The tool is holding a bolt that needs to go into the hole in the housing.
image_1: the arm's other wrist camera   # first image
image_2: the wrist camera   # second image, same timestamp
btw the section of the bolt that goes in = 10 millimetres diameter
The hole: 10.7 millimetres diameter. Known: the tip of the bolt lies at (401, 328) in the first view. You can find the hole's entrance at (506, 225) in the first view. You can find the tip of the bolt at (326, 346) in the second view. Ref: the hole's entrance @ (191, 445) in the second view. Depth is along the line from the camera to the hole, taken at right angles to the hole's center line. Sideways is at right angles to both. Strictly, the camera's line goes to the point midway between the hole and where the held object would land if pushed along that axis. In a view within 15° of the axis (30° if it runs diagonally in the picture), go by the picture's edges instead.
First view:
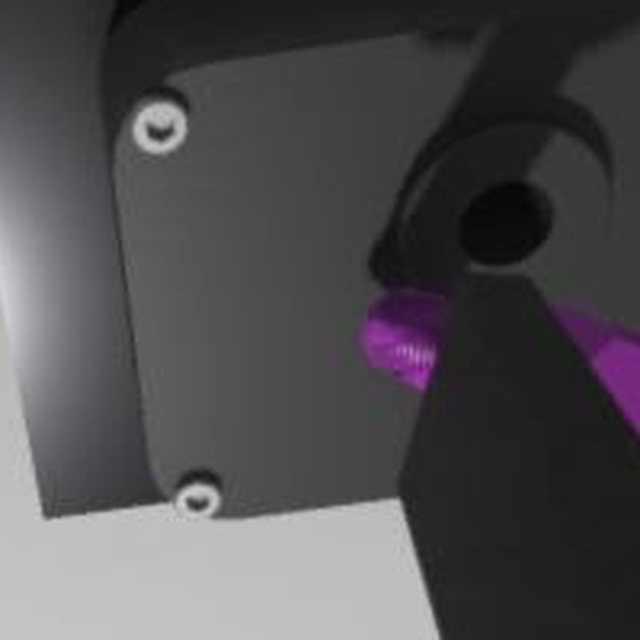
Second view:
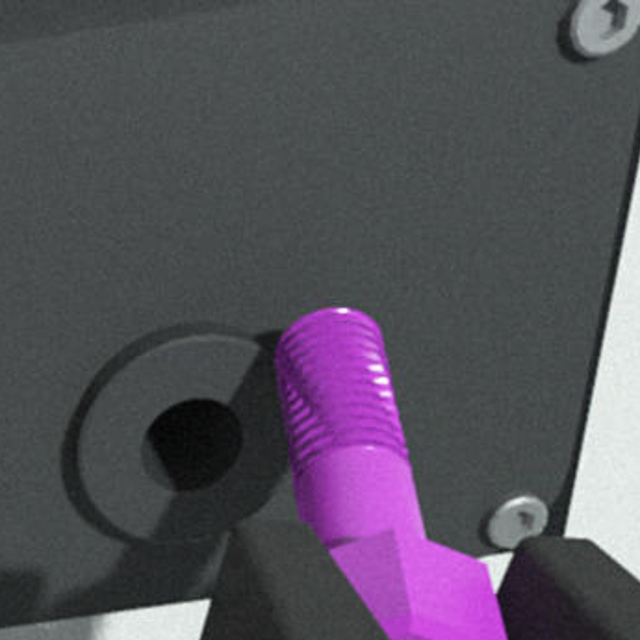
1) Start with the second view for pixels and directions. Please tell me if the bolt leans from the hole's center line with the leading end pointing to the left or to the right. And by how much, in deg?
Right, 19°
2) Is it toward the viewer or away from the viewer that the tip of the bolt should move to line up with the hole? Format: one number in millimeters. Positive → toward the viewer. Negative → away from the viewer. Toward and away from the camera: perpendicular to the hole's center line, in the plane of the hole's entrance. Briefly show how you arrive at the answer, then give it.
The second view: leading end at (326, 346), hole at (191, 445)
The first view: leading end at (401, 328), hole at (506, 225)
Let g be the gap along the axis, d the offset away from the second view's camera, and s the offset to the right in the second view
s ≈ 15.7 mm
In the second view it looks -1.2 mm out along the axis: 0.51 g + 0.86 d - 0.09 s = -1.2
In the first view it looks 2.8 mm out along the axis: 0.55 g - 0.83 d + 0.02 s = 2.8
Solving: g = 2.6 mm, d = -1.3 mm
So: -1.3
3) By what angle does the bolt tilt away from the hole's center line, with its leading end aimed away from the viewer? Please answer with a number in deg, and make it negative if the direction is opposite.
-8
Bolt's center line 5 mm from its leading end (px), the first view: (420, 337)
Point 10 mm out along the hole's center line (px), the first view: (537, 267)
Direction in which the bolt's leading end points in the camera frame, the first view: [-0.18, -0.26, 0.95]
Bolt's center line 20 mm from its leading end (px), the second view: (354, 493)
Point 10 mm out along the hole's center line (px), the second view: (219, 489)
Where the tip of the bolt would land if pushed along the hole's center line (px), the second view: (317, 336)
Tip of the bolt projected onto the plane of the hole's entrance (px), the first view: (395, 317)
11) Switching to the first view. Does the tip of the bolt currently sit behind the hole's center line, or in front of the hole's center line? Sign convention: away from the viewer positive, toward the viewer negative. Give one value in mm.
3.1
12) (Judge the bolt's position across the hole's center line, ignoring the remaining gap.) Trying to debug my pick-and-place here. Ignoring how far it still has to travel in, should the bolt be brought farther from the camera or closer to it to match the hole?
Closer
